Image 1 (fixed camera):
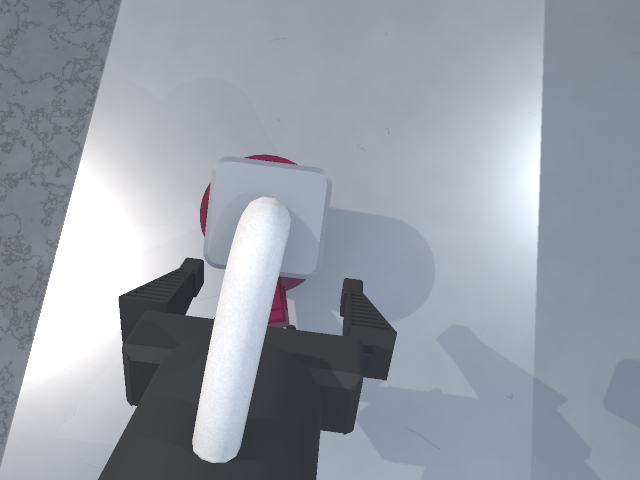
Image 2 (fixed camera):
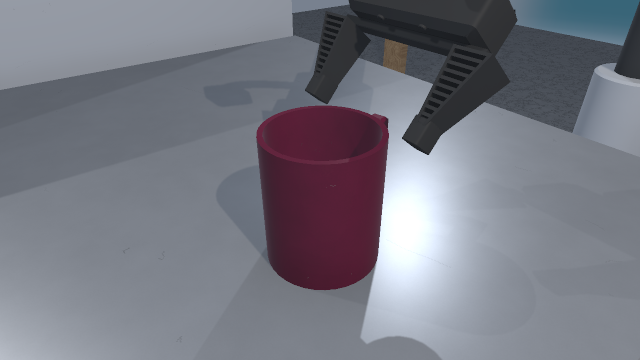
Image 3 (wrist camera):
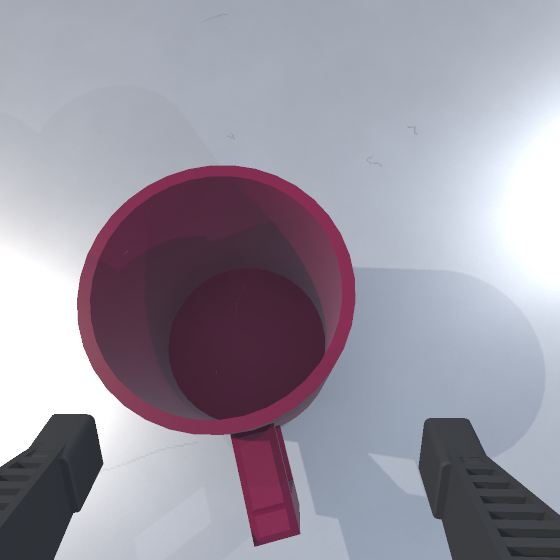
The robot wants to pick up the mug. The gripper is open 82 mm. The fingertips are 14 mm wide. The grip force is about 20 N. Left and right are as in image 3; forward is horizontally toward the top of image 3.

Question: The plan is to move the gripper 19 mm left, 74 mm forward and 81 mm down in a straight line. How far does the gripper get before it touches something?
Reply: About 52 mm
